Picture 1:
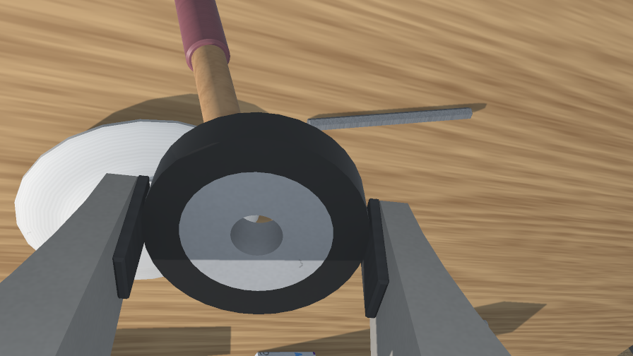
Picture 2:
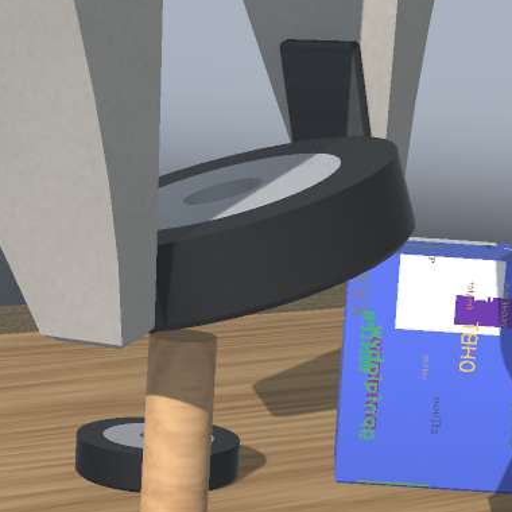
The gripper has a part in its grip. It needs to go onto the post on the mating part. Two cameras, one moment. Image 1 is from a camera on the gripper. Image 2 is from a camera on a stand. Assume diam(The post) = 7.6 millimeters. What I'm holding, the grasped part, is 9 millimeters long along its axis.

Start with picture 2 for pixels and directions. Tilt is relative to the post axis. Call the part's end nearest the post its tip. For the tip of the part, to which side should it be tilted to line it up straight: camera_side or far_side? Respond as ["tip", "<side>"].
["tip", "camera_side"]
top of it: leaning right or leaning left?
left
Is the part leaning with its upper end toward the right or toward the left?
Its upper end is leaning toward the left.
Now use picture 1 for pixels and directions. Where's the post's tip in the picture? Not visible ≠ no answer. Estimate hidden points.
(231,158)
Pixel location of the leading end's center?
(259,203)
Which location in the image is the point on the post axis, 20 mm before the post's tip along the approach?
(251,243)
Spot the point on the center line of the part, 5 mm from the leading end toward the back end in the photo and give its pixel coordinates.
(257,220)
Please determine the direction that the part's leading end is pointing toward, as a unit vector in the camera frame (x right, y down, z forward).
[-0.03, -0.57, 0.82]
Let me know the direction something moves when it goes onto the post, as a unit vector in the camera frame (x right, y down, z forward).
[-0.26, -0.72, 0.64]
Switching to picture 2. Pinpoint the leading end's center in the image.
(244,271)
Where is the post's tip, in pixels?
(183,335)
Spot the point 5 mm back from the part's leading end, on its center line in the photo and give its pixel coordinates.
(233,228)
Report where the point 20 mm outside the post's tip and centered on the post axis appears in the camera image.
(193,155)
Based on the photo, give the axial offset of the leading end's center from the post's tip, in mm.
7.6
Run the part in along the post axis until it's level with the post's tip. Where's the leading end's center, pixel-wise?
(240,338)
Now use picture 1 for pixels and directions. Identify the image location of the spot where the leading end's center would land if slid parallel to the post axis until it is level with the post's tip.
(251,174)
